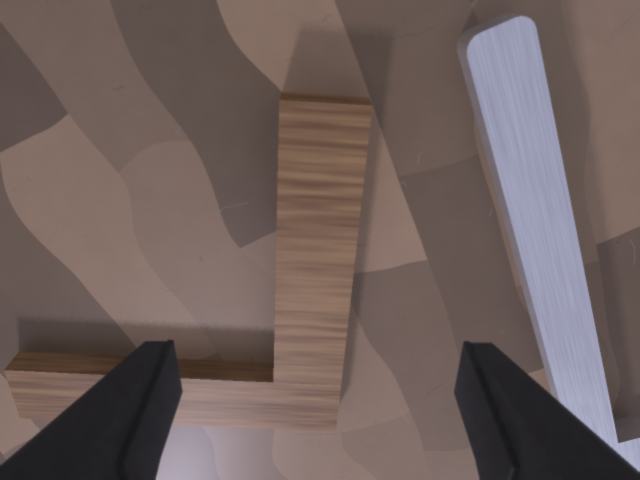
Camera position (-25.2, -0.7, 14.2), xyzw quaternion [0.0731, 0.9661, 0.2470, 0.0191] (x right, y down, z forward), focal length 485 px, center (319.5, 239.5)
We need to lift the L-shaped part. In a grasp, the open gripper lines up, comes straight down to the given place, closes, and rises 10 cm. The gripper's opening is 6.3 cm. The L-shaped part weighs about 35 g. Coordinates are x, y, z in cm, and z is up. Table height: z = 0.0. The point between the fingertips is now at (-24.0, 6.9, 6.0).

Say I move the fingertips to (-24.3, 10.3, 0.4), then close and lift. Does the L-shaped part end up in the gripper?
Yes

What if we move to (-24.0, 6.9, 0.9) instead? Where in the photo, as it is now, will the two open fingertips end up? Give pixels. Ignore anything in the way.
(219, 252) and (418, 253)
